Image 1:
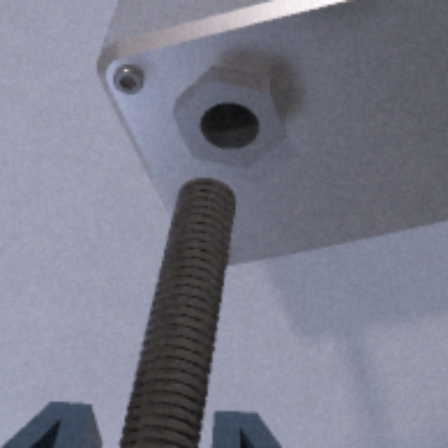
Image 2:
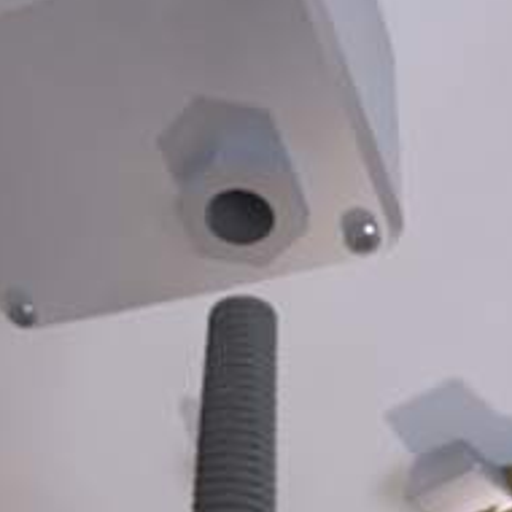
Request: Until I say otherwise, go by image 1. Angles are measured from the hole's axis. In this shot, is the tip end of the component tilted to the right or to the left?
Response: It's tilted to the right.

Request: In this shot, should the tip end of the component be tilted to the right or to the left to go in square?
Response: It should be tilted to the left.

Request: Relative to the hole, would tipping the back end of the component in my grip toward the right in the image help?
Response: Yes

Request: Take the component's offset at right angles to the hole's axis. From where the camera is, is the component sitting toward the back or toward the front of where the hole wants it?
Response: front

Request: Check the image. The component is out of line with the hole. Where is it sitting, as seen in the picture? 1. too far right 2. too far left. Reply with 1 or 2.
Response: 2

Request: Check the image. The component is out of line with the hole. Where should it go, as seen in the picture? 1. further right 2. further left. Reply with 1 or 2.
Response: 1

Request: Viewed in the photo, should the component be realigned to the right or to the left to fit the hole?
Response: Right
